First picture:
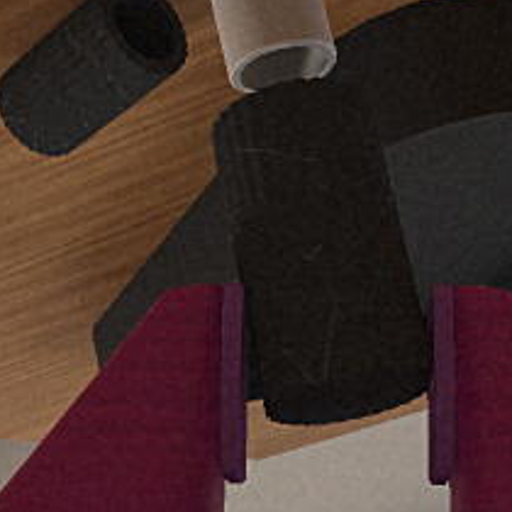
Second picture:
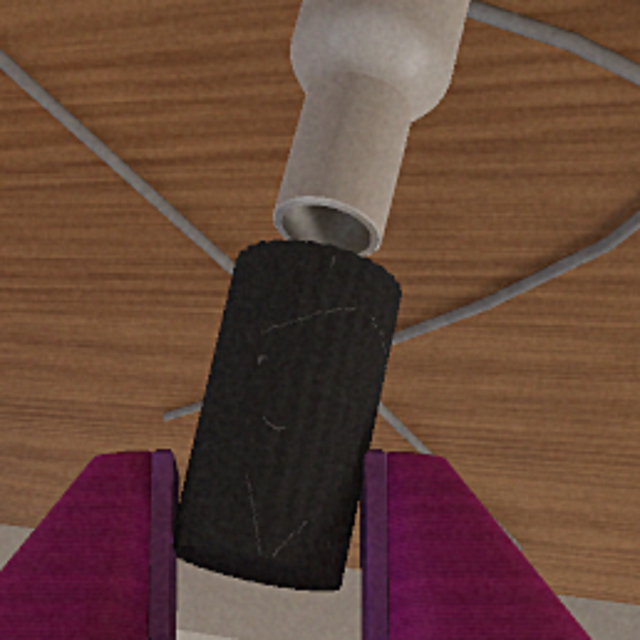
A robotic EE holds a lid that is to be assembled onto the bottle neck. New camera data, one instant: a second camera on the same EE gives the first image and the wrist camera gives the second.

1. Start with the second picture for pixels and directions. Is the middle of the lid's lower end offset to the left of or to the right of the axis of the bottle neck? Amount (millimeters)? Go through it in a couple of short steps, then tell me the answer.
Leading end at (318, 278), bottle neck at (326, 231)
Gap along the axis ≈ 5.6 mm
Pushed straight on, it lands at (331, 229)
Its miss has a component of 4.3 px right
Scale that way ≈ 10.1 px/mm
Offset = 4.3 / 10.1 = 0.4 mm
Answer: Right, 0.4 mm

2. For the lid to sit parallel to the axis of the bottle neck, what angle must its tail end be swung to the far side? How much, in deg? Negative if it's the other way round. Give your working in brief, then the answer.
Leading end at (318, 278)
20 mm back along its center line: (275, 473)
If it were straight, that would be at (269, 466)
The difference has a component of 5.9 px to the far side
At about 3.39 px/mm, that's 5.9 / 3.39 = 1.7 mm
Its tail end leans asin(1.7 / 20) = 5° that way, so its leading end points to the near side
Answer: -5
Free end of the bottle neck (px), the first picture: (283, 69)
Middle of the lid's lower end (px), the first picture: (291, 123)
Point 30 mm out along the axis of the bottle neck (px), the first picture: (353, 350)
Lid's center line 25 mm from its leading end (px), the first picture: (342, 354)
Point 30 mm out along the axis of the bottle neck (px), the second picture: (253, 511)
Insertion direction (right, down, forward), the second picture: [0.24, -0.94, 0.26]
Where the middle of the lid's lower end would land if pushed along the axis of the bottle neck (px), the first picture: (279, 73)

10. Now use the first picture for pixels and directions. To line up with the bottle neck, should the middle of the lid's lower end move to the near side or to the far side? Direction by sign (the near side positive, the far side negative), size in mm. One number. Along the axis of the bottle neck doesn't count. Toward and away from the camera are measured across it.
+0.5
